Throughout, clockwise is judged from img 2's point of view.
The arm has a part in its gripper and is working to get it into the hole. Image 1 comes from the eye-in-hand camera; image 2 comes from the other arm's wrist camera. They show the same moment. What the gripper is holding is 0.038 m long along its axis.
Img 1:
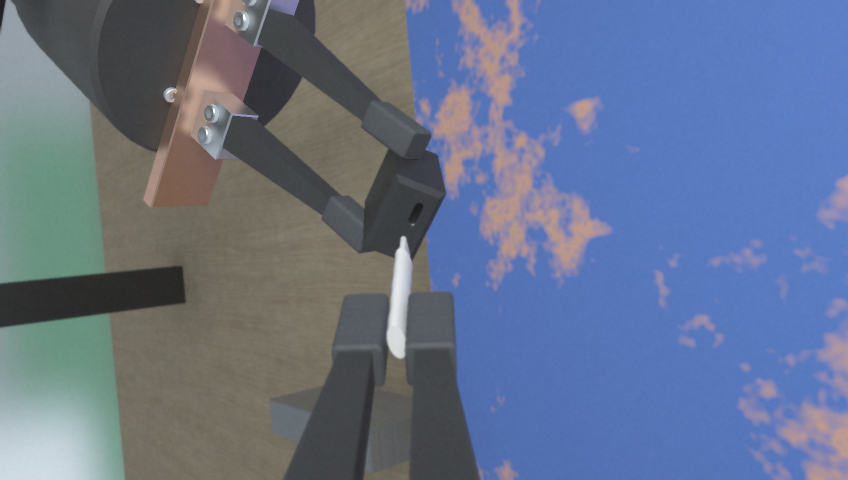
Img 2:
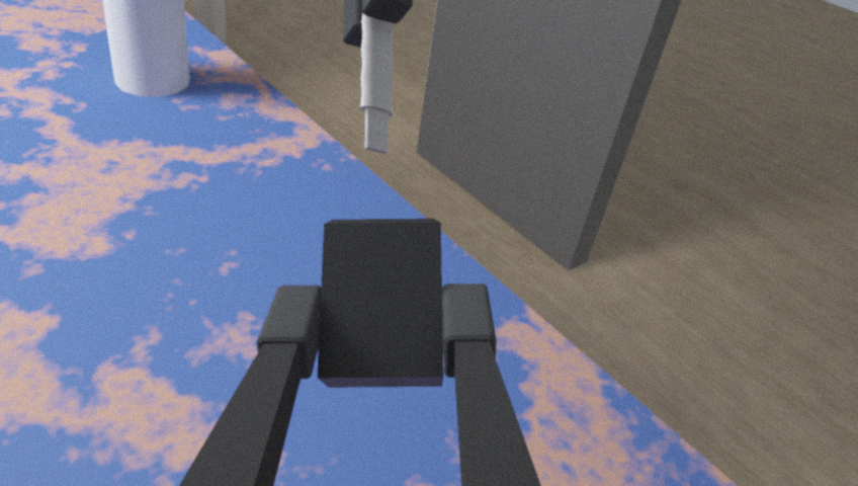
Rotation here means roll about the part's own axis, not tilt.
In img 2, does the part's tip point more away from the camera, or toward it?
Toward
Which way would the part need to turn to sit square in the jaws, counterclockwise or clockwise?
Counterclockwise
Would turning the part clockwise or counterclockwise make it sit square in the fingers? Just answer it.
Counterclockwise
